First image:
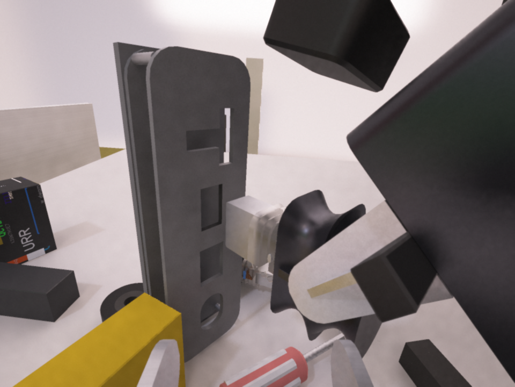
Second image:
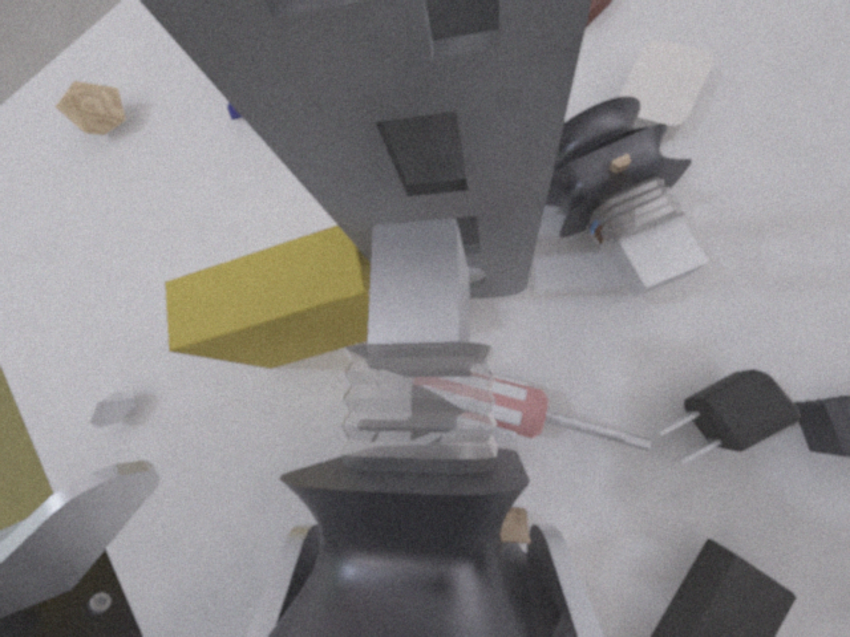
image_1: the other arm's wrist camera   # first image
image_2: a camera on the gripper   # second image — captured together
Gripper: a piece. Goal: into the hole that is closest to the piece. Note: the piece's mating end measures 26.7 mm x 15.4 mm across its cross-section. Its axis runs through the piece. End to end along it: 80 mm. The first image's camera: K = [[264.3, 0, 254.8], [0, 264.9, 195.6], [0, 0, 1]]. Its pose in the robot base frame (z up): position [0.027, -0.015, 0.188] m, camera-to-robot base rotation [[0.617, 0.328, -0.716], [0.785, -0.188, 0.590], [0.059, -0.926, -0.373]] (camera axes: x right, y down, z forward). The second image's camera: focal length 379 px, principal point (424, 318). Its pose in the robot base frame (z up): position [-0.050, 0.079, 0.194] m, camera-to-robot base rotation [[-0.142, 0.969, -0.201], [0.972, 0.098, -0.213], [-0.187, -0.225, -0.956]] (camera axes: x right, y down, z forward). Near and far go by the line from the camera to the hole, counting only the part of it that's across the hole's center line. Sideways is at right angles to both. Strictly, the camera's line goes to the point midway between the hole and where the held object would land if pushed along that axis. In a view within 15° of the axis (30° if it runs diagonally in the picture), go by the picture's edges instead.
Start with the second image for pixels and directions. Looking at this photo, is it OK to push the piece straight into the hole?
Yes. It's lined up and straight, so slide it straight in.
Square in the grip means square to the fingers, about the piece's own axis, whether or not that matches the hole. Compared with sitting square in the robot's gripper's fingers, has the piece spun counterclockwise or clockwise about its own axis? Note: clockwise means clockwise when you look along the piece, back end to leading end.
counterclockwise
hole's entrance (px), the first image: (211, 207)
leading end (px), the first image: (235, 220)
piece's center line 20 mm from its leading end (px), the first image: (262, 234)
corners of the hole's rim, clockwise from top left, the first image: (200, 189), (222, 183), (221, 223), (201, 231)
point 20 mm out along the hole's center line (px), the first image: (234, 219)
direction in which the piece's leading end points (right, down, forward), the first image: [-0.72, -0.30, 0.63]
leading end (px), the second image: (427, 249)
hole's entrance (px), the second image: (427, 161)
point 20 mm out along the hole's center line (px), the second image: (427, 243)
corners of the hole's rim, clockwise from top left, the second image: (375, 122), (456, 110), (468, 190), (407, 196)
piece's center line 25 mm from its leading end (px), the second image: (427, 367)
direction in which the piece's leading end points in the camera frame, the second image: [0.01, -0.97, 0.23]
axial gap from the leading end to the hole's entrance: 21 mm
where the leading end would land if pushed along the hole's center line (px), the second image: (427, 161)
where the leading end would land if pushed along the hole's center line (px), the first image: (211, 207)
